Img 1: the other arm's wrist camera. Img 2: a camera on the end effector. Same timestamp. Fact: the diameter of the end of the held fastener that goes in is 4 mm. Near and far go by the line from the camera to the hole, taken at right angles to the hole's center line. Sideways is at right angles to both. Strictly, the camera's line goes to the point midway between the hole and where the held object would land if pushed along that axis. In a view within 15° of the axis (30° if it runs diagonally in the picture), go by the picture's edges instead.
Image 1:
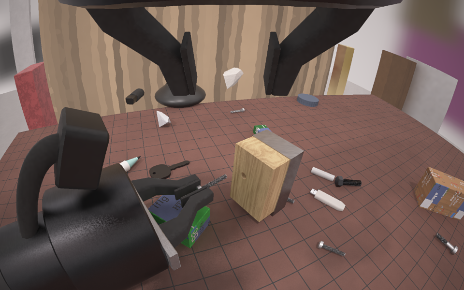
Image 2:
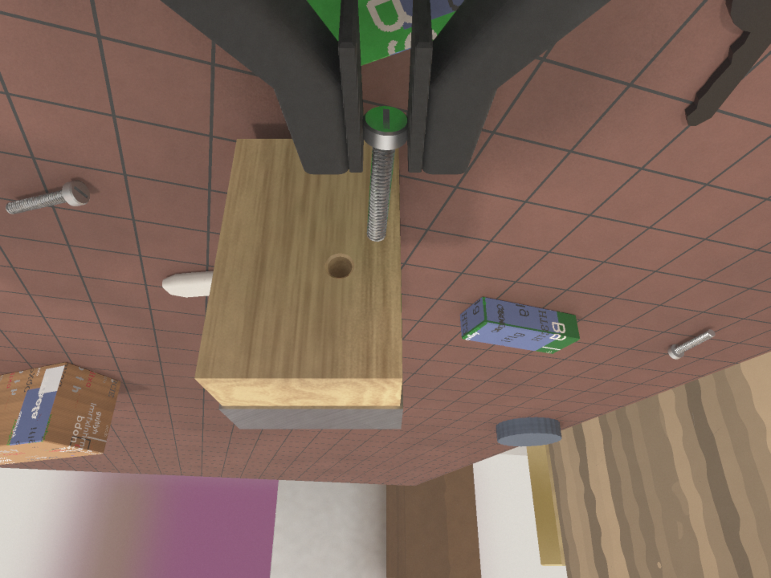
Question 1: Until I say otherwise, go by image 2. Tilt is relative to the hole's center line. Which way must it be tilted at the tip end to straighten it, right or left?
right

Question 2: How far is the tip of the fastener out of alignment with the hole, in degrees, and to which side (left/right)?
5.0 degrees, left

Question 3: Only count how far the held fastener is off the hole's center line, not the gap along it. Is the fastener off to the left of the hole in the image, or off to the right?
It's off to the right.

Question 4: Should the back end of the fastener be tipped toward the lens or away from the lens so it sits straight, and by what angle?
Toward the lens, 7.8°

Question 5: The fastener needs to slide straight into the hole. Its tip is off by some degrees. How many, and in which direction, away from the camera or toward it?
7.8 degrees, toward the camera.

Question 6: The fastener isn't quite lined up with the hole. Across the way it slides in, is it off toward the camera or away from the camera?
toward
